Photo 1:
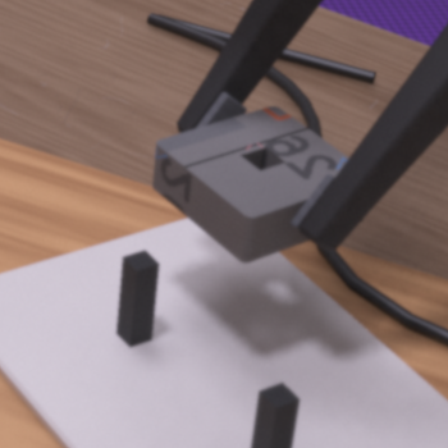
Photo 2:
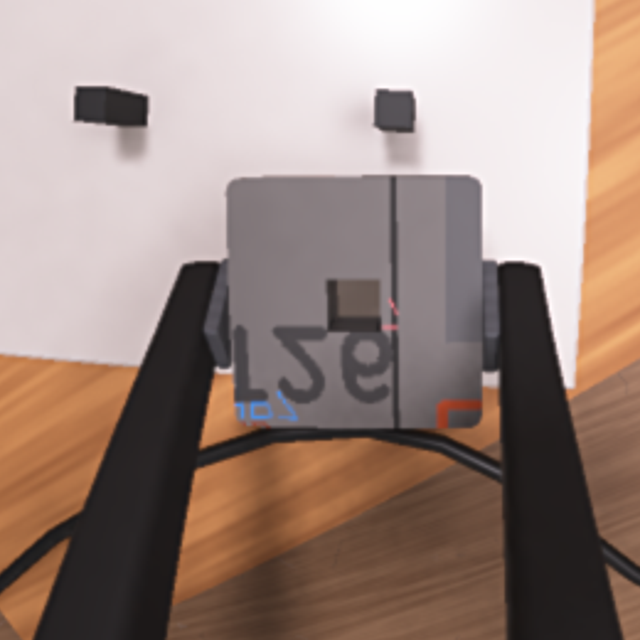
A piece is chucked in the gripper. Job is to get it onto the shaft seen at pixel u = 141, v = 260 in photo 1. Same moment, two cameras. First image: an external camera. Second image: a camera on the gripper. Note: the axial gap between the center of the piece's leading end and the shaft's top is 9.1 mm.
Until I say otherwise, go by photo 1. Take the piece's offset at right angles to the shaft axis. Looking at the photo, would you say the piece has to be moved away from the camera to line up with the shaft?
No

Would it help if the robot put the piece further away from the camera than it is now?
No

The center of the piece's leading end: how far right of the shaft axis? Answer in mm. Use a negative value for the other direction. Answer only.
25.8

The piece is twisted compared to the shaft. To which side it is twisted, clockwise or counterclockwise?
Counterclockwise

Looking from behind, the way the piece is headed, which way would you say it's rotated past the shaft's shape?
Counterclockwise.

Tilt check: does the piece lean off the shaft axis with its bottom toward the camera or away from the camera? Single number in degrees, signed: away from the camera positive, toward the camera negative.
0

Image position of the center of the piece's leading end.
[257, 203]

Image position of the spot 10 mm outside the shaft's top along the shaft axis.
[144, 224]

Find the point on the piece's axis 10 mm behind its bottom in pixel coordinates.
[261, 168]

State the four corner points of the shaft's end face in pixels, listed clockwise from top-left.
[122, 256], [145, 249], [159, 263], [136, 270]

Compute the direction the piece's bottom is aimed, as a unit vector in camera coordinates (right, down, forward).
[-0.09, 0.84, 0.53]

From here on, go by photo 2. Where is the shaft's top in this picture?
[393, 108]

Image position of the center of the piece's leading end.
[361, 292]

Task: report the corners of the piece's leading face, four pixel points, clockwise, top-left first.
[245, 176], [478, 174], [477, 403], [254, 401]

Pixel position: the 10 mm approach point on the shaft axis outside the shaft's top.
[389, 103]

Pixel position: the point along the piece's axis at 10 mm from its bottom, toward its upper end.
[355, 302]

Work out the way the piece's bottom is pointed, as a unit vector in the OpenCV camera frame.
[-0.03, -0.10, 0.99]

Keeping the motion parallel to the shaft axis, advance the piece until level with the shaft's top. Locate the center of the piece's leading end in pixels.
[366, 283]

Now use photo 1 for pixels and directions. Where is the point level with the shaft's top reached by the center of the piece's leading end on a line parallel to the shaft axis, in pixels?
[253, 235]
